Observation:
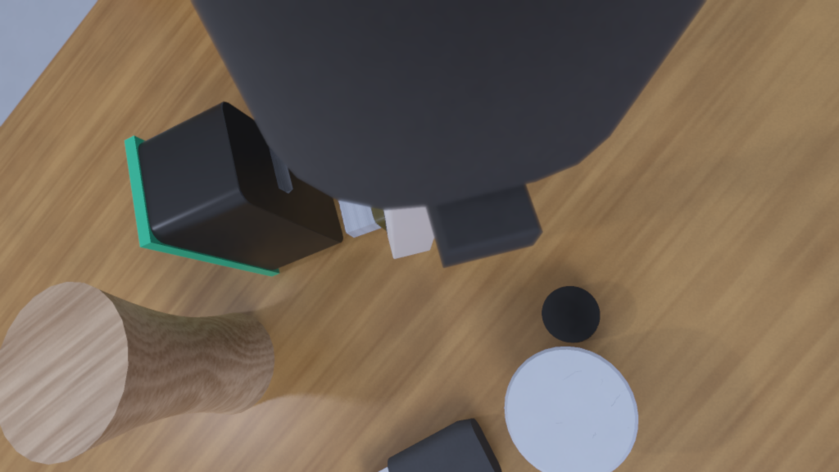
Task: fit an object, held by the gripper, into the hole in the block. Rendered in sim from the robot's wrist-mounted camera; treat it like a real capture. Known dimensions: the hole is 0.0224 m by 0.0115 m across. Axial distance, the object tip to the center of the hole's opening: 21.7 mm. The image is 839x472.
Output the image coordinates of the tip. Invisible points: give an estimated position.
(345, 209)
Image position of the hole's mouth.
(280, 167)
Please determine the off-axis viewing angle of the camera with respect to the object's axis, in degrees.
73
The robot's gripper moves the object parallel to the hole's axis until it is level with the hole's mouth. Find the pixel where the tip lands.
(295, 230)
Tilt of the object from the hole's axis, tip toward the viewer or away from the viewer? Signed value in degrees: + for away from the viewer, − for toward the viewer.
-2
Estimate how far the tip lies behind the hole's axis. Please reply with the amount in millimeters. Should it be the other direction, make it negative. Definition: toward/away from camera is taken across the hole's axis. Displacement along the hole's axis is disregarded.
-13.3
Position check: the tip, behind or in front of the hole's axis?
In front
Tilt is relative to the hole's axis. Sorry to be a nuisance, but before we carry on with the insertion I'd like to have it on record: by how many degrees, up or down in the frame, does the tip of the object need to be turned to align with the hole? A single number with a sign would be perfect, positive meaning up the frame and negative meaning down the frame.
-3°
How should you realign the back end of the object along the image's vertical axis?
Tilt it up
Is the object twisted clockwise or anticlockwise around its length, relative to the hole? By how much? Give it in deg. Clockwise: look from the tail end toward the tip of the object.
2° clockwise
